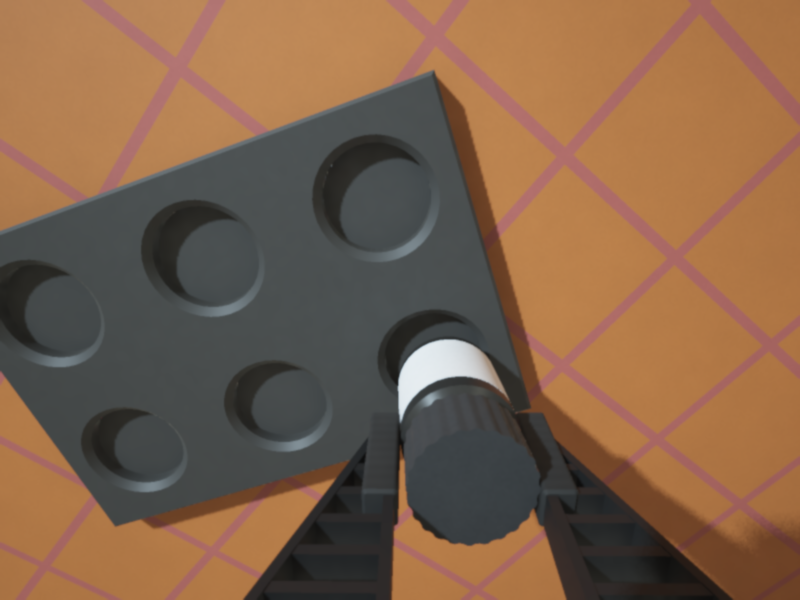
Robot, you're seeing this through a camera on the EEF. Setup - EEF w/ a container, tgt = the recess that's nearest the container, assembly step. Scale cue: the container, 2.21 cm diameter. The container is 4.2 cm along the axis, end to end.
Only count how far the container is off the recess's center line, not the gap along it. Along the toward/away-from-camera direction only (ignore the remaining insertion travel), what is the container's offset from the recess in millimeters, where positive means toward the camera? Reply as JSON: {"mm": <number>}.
{"mm": -3.2}

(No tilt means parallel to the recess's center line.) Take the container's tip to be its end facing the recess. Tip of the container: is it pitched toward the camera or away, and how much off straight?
Away, 7°

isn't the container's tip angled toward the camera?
no

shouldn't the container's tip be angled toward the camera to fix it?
yes

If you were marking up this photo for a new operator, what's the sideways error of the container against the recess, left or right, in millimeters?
Right, 2.2 mm

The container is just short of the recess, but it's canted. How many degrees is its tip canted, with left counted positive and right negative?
+2°
